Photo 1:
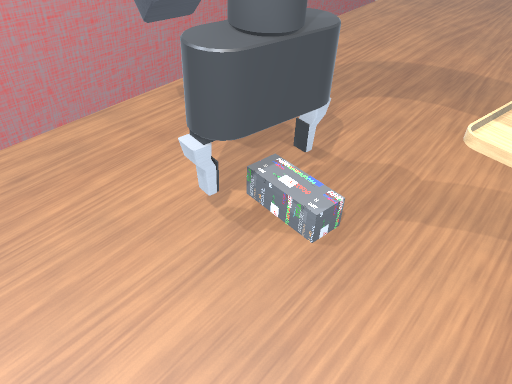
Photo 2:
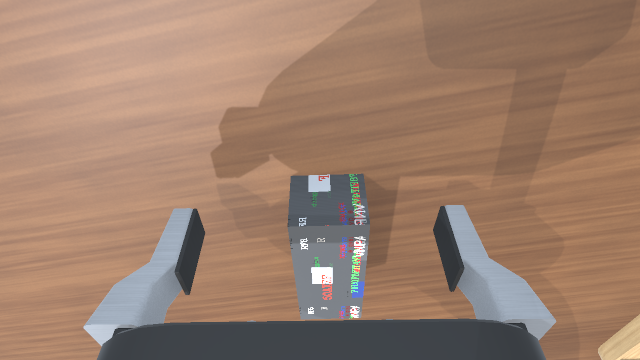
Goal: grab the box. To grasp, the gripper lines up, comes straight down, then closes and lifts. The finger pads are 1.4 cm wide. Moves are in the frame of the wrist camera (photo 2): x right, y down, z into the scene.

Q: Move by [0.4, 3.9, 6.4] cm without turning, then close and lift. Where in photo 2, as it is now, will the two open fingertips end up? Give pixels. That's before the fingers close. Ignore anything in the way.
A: [246, 280] and [408, 278]

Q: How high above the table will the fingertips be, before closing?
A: 0.4 cm

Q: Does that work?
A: Yes

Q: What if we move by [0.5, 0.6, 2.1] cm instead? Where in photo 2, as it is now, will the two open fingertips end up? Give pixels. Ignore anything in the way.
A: [228, 229] and [432, 226]
